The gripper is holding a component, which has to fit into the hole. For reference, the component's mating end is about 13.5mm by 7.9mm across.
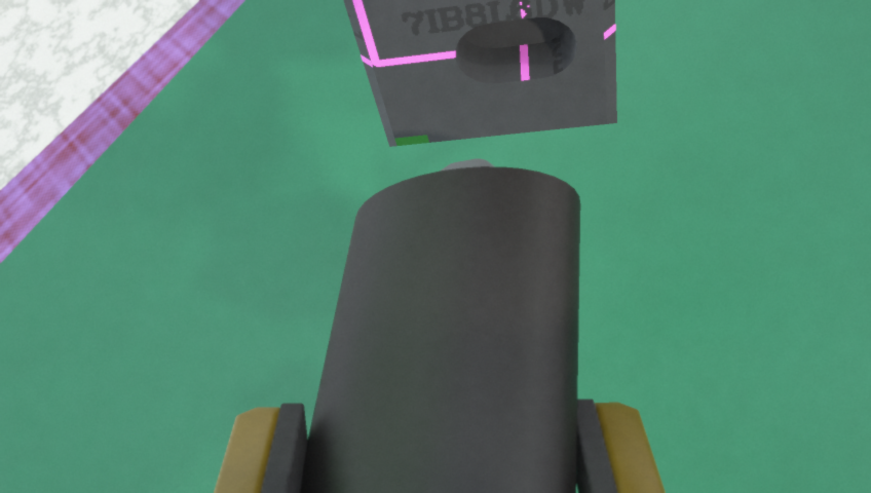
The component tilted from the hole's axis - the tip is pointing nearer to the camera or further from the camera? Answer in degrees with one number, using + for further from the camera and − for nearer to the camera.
0
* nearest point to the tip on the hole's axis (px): [518, 132]
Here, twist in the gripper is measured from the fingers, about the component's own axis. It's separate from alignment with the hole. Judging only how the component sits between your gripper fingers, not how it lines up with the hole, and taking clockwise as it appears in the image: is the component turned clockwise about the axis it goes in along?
No
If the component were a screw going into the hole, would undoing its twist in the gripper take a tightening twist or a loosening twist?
It would take a tightening twist of 21 degrees.
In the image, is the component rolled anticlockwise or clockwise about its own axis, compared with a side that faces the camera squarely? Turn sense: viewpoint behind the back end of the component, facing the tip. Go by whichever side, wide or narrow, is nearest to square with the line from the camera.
anticlockwise
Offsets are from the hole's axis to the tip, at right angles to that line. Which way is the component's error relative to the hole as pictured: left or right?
Left
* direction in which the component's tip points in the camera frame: [0.11, -0.80, 0.60]
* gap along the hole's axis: 14.2 mm
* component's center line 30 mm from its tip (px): [443, 388]
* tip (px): [469, 170]
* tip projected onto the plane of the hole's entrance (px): [469, 91]
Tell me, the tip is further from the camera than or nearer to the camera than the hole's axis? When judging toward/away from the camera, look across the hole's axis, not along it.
further
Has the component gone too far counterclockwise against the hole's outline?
Yes
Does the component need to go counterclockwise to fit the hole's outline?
No
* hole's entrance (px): [515, 51]
